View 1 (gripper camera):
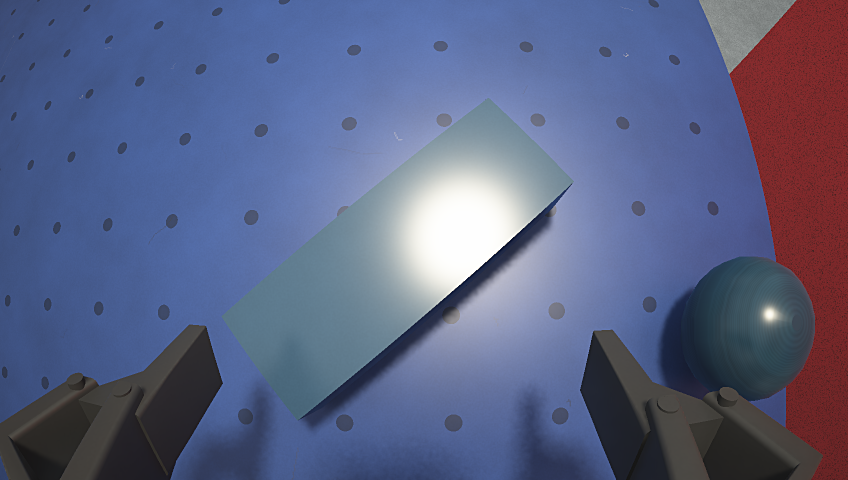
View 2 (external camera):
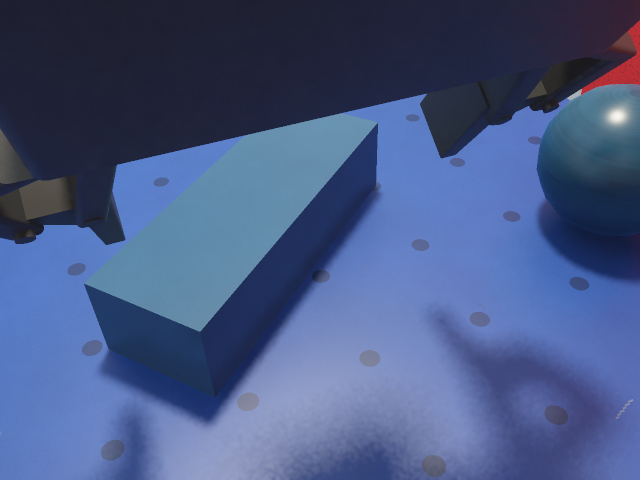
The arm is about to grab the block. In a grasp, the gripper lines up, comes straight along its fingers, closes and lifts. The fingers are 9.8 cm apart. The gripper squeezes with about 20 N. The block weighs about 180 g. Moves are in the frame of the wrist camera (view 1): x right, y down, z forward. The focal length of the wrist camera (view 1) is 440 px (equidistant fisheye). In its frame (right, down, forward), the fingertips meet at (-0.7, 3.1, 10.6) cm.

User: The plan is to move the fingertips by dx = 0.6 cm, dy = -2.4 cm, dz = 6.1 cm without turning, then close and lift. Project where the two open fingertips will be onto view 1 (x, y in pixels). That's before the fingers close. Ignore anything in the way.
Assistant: (295, 257) and (546, 258)

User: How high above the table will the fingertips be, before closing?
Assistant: 1.5 cm

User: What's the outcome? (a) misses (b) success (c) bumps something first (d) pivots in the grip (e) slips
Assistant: c

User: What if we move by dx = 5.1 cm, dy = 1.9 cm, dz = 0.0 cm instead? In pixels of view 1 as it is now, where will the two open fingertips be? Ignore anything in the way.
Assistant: (402, 433) and (729, 405)
